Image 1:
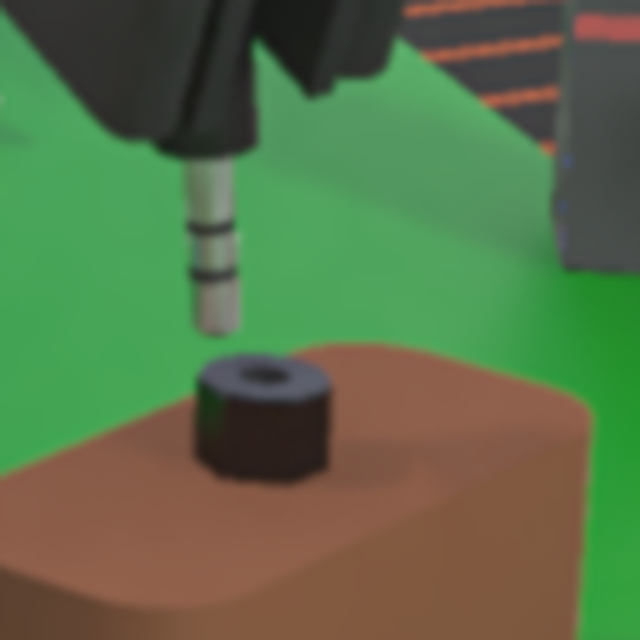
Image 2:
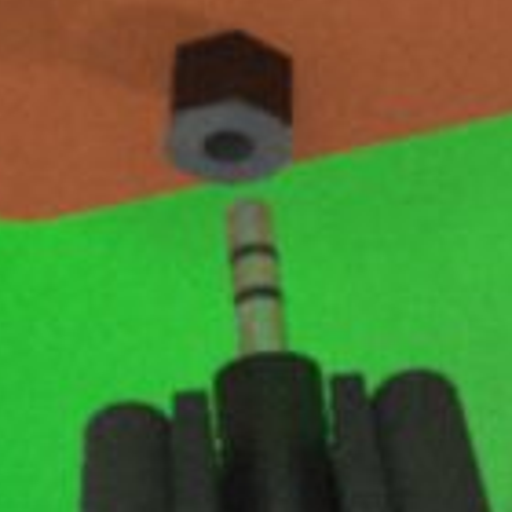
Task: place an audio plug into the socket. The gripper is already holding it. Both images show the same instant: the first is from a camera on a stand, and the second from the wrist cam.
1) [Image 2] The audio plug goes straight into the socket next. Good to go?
Not yet. Tilt the audio plug's rear end 6° left, pivoting on its leading end. Shift the audio plug 1.5 mm left and 4.2 mm toward the camera. Then slide it straight in.
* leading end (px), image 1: (216, 330)
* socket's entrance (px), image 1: (264, 376)
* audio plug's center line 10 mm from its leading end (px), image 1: (208, 196)
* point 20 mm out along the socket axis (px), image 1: (278, 100)
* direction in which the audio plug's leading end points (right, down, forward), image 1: [0.10, 0.95, 0.29]
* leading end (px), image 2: (248, 207)
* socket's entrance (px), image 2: (228, 146)
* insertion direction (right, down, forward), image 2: [0.01, -0.89, 0.45]
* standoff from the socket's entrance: 2.1 mm
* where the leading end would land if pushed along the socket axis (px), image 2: (248, 183)
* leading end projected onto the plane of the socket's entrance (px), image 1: (215, 359)
